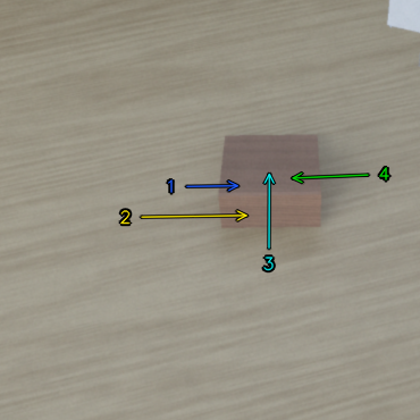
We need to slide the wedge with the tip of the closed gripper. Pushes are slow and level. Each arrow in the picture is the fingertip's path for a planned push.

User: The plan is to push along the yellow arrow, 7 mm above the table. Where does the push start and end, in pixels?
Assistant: From [141, 216] to [246, 215]

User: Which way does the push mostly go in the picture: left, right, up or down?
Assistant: right

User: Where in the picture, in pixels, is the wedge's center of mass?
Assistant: [270, 182]

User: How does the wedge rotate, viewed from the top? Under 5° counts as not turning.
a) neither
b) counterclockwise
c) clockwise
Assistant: b
